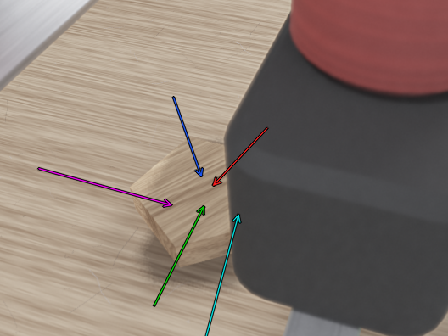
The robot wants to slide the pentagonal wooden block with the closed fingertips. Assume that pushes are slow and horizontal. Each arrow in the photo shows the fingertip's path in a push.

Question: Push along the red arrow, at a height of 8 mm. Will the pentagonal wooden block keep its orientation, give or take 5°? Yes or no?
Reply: Yes
